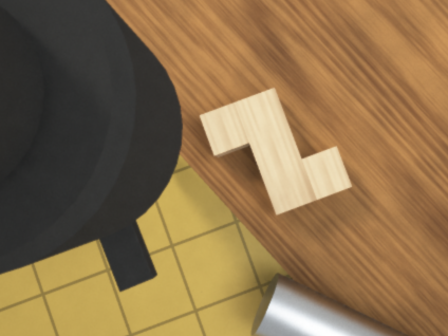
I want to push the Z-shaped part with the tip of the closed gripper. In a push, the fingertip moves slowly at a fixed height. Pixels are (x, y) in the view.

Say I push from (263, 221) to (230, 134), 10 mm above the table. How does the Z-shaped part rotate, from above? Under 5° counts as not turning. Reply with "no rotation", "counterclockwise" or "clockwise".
clockwise
